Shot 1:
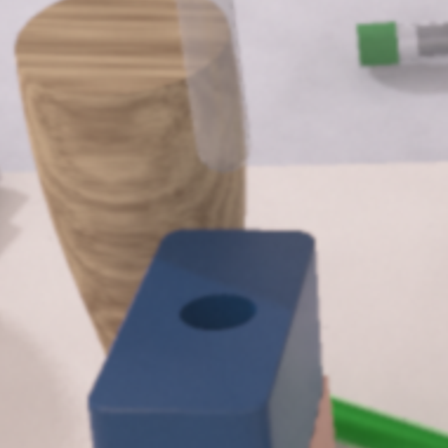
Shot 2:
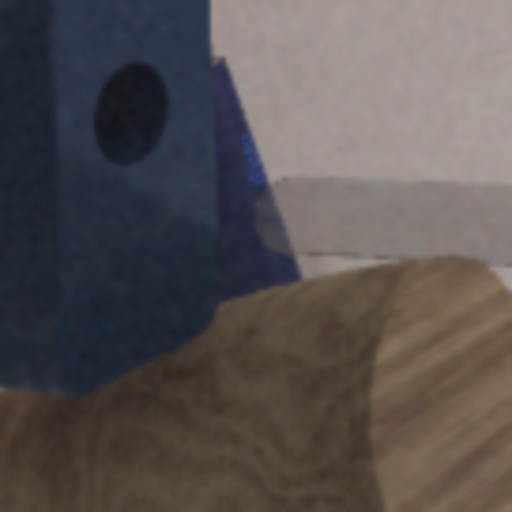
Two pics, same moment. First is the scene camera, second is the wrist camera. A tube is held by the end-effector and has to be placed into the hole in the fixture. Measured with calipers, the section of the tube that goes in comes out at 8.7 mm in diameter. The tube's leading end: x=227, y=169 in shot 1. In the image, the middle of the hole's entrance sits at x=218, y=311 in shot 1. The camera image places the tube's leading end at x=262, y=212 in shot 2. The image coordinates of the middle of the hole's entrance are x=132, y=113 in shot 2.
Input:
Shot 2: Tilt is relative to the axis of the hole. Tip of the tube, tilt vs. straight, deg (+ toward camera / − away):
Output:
3°

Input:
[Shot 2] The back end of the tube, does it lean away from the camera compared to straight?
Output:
Yes

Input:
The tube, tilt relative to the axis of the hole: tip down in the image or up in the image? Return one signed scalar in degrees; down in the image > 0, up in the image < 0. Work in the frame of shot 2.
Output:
0
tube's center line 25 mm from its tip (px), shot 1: x=207, y=23
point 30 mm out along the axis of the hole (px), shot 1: x=204, y=142
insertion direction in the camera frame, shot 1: [-0.01, 0.90, 0.43]
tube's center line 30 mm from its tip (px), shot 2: x=486, y=223
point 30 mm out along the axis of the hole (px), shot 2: x=329, y=118
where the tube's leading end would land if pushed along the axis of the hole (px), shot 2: x=129, y=205
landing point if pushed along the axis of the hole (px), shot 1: x=235, y=280
